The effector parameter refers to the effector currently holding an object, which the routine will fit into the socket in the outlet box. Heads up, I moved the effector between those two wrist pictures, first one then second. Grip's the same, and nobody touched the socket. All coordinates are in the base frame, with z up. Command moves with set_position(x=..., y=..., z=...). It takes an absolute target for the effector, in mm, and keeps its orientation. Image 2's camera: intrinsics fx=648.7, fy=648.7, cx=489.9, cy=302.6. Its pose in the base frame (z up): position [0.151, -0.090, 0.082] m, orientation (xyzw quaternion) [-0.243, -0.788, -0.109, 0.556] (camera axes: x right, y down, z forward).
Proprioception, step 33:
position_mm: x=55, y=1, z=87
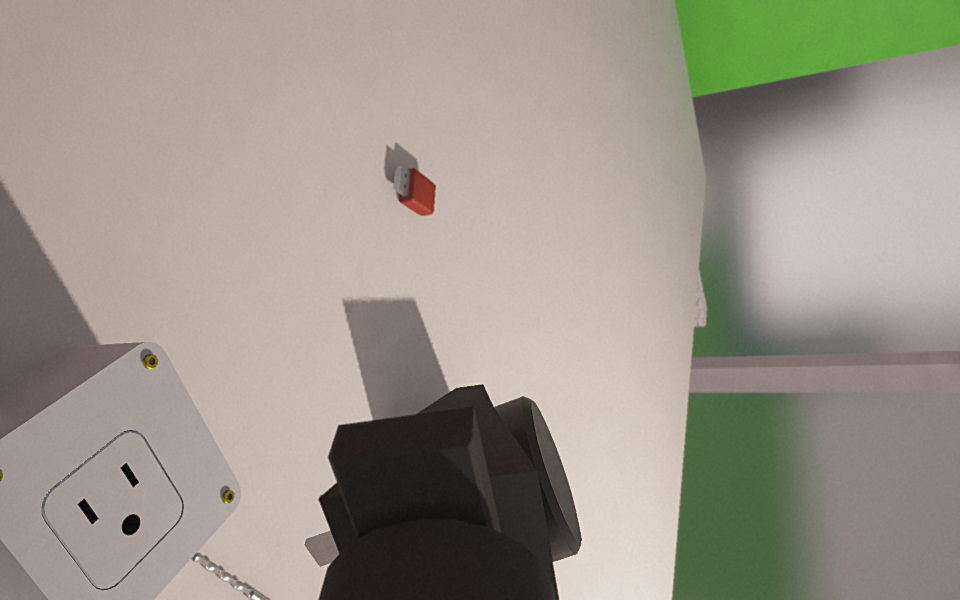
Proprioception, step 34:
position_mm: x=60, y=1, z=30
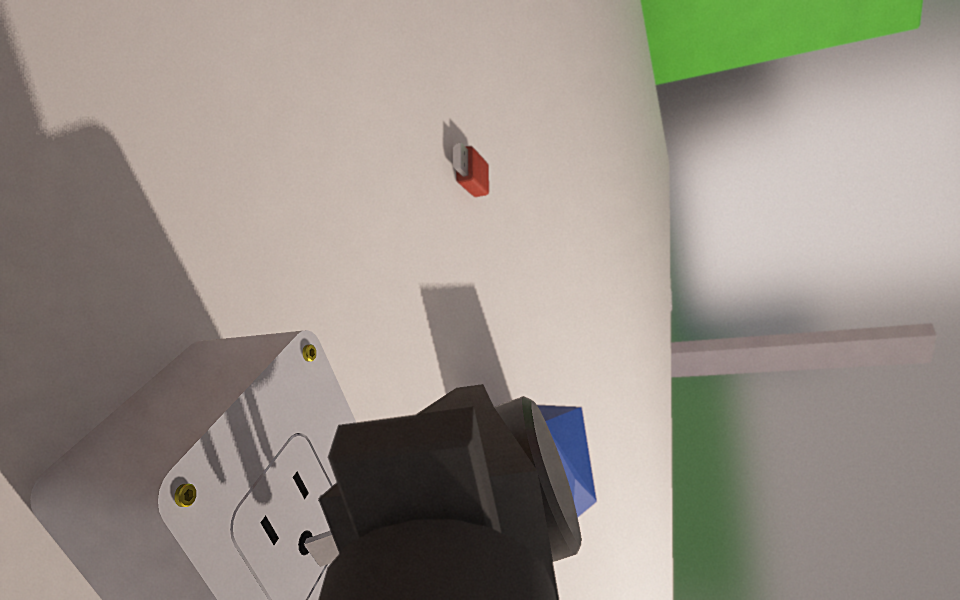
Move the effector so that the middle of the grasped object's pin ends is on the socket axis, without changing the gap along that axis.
set_position(x=56, y=-1, z=30)
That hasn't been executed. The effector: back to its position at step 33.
set_position(x=55, y=1, z=87)
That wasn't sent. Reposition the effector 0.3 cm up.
set_position(x=60, y=1, z=33)
